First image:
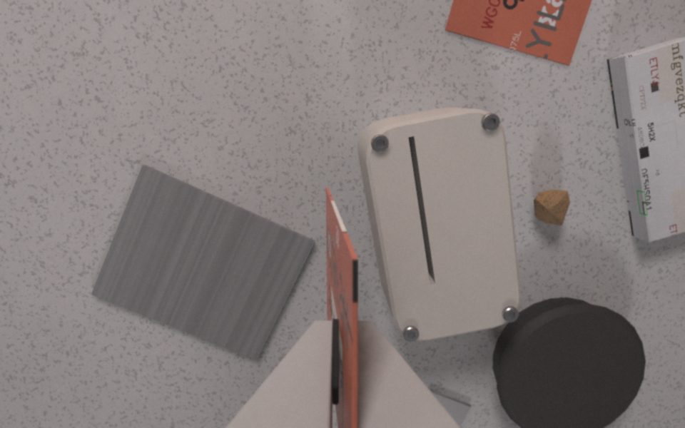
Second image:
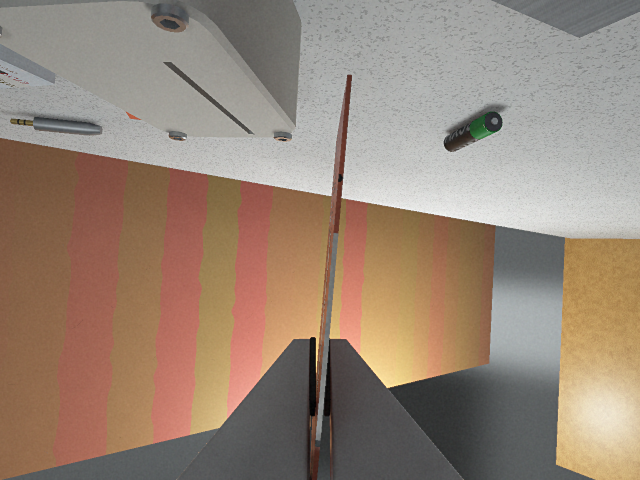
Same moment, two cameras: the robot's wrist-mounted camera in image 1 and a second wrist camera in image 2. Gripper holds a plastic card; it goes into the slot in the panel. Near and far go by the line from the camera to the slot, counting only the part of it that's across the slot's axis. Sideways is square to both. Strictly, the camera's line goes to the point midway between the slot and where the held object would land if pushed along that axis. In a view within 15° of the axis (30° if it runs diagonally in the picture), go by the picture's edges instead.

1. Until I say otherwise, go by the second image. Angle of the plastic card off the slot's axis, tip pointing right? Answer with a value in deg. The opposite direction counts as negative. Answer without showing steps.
1
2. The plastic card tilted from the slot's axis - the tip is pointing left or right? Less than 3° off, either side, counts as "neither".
neither
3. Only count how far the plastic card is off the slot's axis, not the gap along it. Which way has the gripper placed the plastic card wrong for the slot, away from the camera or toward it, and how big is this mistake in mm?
Toward the camera, 20.3 mm.
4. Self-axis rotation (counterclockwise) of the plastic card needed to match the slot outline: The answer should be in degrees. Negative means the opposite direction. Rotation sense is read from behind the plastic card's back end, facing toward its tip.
11
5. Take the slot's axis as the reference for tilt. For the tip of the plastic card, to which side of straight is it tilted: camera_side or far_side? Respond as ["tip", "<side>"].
["tip", "camera_side"]
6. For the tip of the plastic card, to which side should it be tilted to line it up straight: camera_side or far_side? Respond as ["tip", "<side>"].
["tip", "far_side"]
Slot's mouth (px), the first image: (422, 213)
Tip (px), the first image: (327, 264)
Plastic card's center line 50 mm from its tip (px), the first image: (338, 324)
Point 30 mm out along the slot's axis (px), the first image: (445, 237)
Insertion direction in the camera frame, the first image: [-0.06, -0.24, 0.97]
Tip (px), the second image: (342, 115)
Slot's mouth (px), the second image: (219, 106)
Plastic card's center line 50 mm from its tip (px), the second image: (324, 320)
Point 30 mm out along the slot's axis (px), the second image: (211, 213)
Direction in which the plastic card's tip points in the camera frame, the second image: [0.09, -1.00, -0.02]
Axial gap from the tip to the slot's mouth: 5.9 mm
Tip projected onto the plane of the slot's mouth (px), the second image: (343, 91)
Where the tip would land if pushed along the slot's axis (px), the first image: (327, 258)
